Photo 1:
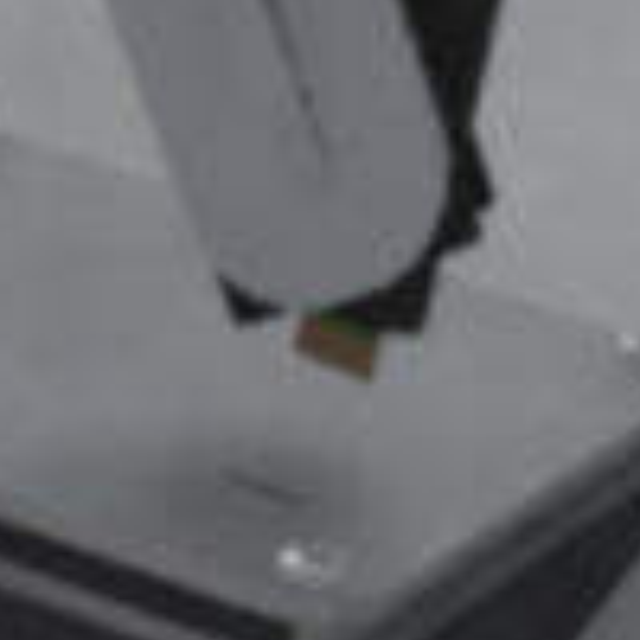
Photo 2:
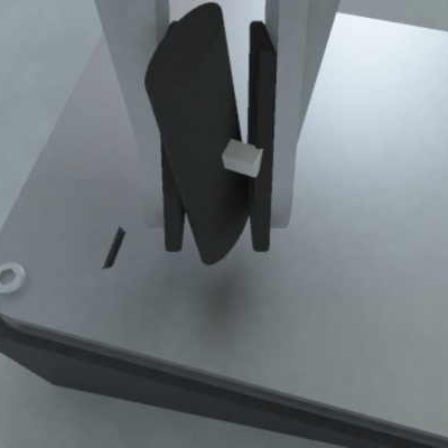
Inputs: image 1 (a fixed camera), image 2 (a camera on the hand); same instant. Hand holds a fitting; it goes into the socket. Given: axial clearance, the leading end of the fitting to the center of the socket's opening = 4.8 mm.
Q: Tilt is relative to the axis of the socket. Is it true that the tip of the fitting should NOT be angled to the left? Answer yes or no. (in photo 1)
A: no
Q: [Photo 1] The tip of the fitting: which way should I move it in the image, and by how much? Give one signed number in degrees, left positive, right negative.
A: 3°
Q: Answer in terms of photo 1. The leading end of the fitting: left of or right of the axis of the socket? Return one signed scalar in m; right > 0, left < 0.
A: 0.0025
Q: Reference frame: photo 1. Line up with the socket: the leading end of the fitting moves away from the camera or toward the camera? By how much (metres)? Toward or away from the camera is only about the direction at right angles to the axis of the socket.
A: Toward, 0.0186 m
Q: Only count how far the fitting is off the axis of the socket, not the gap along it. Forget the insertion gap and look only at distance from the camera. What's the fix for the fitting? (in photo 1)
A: Move it toward the camera.
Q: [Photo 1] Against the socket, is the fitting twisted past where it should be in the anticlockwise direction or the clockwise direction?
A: clockwise
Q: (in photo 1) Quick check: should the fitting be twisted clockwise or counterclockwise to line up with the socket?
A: counterclockwise
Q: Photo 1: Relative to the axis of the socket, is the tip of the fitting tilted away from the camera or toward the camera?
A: Away
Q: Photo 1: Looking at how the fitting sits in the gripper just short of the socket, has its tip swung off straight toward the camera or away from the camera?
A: Its tip has swung 6° away from the camera.
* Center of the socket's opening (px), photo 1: (269, 489)
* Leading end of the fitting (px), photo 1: (336, 366)
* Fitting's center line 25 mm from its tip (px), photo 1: (403, 66)
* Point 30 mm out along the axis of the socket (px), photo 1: (372, 109)
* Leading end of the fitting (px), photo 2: (229, 242)
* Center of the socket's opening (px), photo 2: (115, 248)
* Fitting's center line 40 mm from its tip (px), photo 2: (186, 54)
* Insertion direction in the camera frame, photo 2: [0.02, 0.53, 0.85]
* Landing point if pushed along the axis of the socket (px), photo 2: (230, 255)
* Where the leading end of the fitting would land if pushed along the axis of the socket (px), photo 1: (320, 422)
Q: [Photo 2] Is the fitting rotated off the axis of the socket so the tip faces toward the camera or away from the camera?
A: Toward
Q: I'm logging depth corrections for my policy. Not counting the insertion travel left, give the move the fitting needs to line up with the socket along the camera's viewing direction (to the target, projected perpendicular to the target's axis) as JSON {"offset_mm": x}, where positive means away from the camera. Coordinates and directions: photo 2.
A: {"offset_mm": 5.3}
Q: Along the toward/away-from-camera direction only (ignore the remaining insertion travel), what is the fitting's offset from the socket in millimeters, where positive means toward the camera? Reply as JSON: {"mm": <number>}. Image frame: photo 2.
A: {"mm": 5.3}
